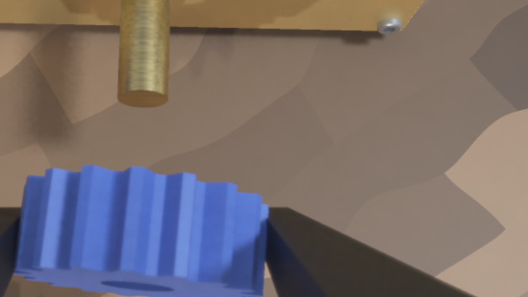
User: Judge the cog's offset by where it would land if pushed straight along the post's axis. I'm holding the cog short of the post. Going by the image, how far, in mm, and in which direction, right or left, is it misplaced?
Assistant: 1.3 mm, right

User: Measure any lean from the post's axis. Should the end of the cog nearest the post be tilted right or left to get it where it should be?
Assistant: left

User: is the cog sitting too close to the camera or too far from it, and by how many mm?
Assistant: too close to the camera, 19.1 mm
